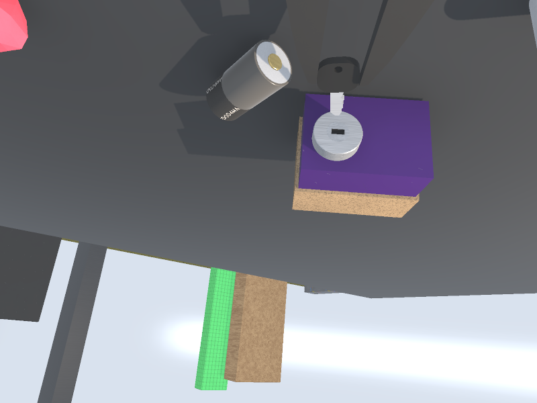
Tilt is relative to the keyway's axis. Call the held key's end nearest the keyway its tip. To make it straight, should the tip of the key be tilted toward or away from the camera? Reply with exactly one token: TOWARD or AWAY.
AWAY
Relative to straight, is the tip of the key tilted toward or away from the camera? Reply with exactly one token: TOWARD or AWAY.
TOWARD
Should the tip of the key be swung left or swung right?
It should be swung left.
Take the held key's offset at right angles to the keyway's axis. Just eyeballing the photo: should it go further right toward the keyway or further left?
It should go further right.
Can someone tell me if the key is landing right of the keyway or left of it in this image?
It's landing left of it.
